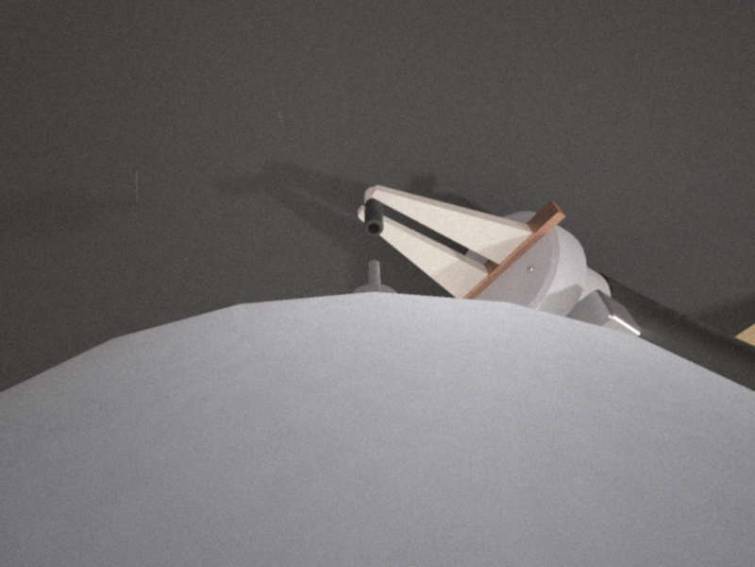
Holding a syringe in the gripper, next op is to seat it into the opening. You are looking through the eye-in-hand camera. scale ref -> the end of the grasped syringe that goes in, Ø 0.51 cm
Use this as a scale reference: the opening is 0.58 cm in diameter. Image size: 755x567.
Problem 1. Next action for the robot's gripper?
It's lined up and straight, so guide it straight in.
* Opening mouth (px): [373, 228]
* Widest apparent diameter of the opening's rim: 12 px
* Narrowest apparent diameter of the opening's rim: 11 px
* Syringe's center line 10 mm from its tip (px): [374, 279]
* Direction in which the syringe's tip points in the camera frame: [-0.01, -0.66, 0.75]
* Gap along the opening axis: 26.4 mm
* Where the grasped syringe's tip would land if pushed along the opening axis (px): [373, 228]
